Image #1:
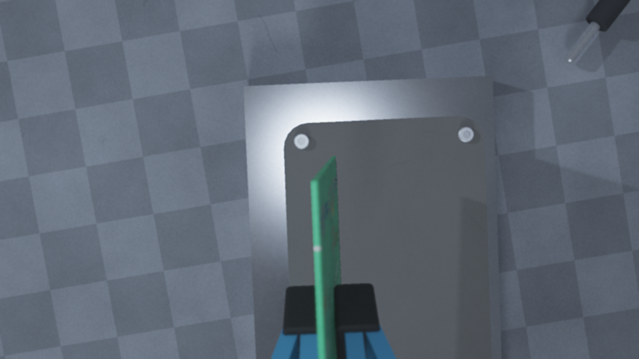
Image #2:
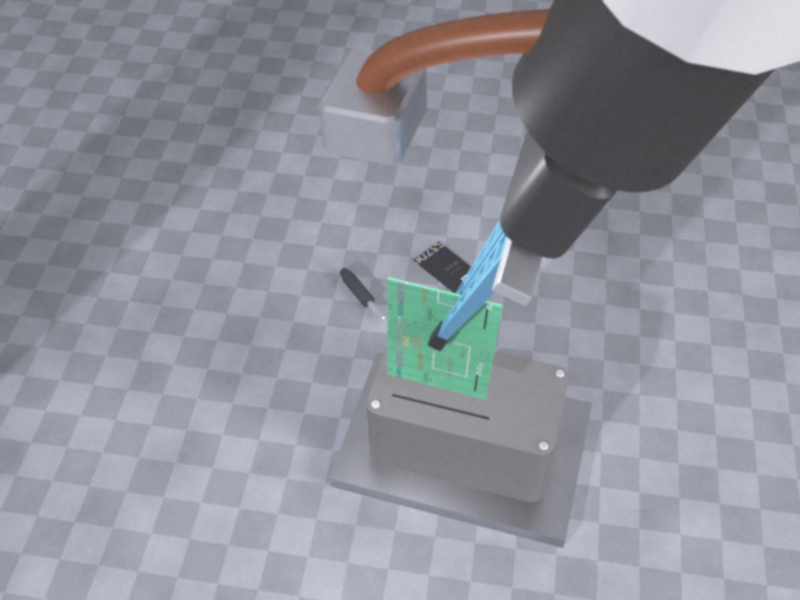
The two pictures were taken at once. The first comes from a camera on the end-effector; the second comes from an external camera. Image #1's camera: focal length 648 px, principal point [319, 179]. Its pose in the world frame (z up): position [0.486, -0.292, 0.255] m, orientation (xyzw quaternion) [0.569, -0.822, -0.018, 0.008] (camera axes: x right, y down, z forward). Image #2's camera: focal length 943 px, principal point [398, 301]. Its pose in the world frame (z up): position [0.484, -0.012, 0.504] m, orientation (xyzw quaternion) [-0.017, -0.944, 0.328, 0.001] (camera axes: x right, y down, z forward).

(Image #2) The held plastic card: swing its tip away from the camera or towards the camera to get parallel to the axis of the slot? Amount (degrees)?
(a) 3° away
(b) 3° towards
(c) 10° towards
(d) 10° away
b

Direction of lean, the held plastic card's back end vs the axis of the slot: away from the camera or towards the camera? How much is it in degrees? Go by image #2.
towards, 3°

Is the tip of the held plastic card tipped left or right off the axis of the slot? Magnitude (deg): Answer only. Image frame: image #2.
left, 1°

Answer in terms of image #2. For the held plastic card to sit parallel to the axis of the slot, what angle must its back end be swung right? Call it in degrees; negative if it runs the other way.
-1

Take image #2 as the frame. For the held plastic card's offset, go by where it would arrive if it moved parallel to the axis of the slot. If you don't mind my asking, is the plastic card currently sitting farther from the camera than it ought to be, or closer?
farther

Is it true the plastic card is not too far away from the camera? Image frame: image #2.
No
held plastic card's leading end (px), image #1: [338, 257]
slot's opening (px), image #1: [336, 255]
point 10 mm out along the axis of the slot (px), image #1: [337, 261]
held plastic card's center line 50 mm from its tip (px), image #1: [331, 308]
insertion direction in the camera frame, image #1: [0.01, -0.04, 1.00]
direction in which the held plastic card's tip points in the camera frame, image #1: [0.05, -0.07, 1.00]
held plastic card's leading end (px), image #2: [436, 386]
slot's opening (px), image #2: [440, 406]
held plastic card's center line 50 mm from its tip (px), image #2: [440, 334]
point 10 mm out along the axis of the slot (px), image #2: [440, 396]
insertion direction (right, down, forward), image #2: [0.01, 0.62, 0.78]
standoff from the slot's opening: 0.0188 m
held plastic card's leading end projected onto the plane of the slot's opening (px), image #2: [435, 405]
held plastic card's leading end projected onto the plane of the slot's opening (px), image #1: [336, 247]

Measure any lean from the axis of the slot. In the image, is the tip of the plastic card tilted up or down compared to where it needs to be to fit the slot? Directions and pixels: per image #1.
up

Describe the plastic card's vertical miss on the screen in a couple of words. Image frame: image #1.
Too far up

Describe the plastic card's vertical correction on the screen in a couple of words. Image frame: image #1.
Move it down
